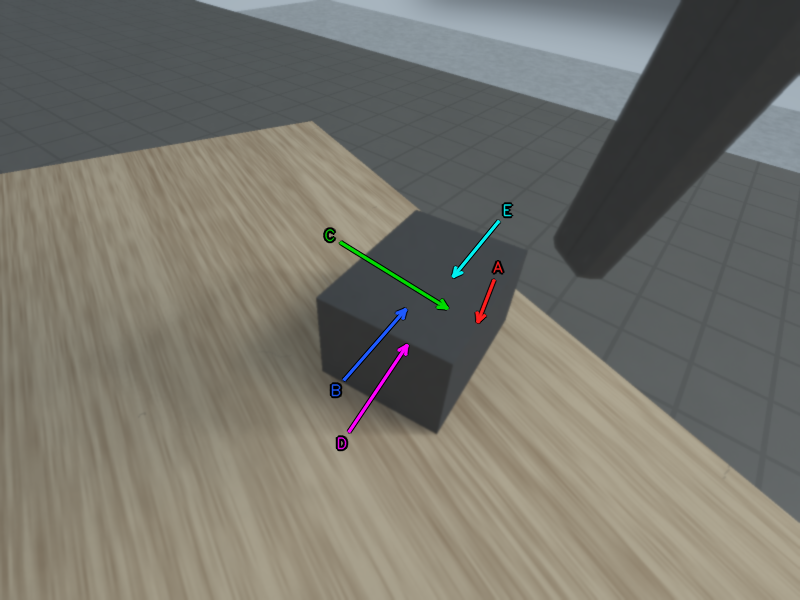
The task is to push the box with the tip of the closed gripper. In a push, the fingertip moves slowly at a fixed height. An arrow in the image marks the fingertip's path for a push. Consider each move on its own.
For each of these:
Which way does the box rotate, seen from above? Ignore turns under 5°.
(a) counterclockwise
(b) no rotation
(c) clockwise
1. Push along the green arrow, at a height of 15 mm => c
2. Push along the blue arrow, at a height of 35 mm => b
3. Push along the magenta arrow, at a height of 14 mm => b
